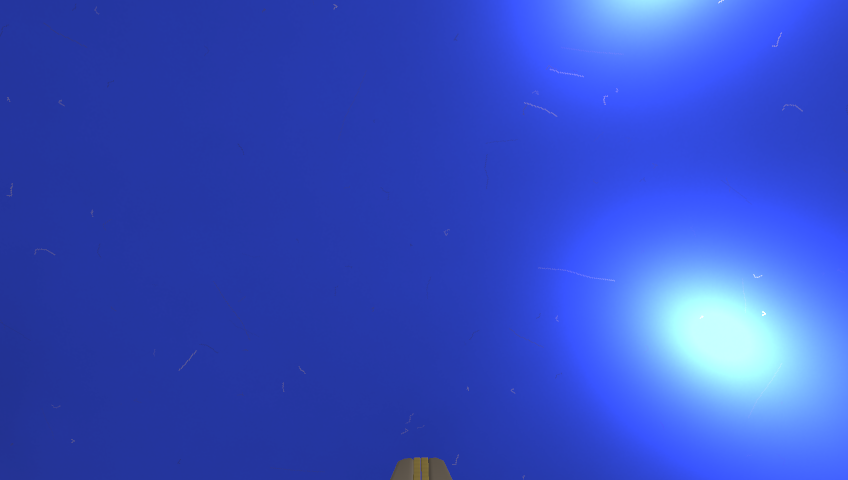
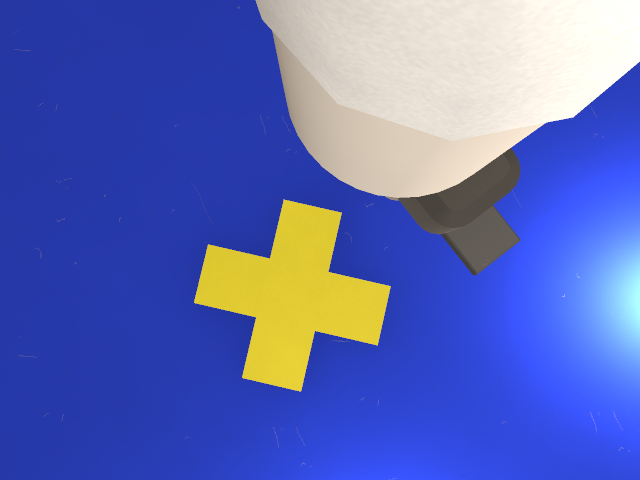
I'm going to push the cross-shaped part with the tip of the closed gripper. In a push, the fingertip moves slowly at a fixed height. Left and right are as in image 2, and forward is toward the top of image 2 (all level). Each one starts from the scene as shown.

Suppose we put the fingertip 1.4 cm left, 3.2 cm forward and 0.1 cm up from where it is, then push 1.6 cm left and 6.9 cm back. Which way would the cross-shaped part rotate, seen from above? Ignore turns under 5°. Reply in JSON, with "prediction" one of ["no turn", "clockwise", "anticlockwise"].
{"prediction": "no turn"}

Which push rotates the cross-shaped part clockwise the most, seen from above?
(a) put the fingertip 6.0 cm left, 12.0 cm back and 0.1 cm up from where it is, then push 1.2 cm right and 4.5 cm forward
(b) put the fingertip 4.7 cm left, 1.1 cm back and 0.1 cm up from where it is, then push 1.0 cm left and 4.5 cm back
(a)

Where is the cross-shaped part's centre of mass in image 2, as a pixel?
[292, 294]
